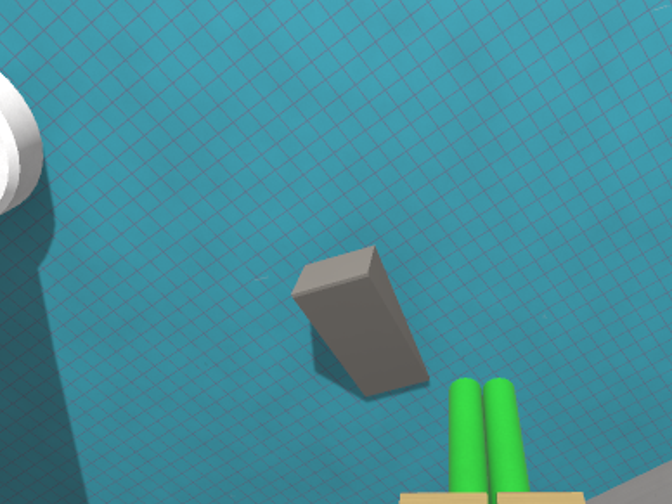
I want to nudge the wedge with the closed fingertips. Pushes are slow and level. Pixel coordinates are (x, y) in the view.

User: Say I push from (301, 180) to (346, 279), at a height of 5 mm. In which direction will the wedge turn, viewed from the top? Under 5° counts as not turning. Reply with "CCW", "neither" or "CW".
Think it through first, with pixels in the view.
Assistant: In the view, it goes mostly down.
The center of mass is at (359, 316). Projected to the push's height, it's at (361, 310).
The push's line passes through the center of mass.
Pushing down, through the center of mass, slides it with almost no turn.
Answer: neither
